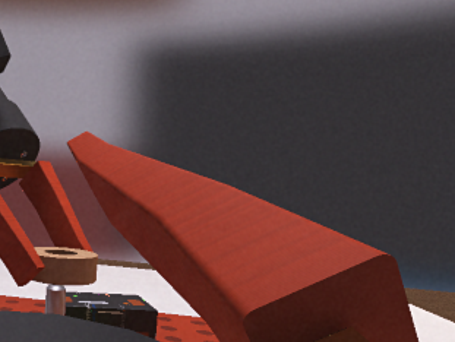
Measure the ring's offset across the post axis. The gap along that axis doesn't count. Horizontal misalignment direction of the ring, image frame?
right
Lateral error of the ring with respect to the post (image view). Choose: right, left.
Right
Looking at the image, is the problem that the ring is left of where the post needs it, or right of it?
It's right of it.
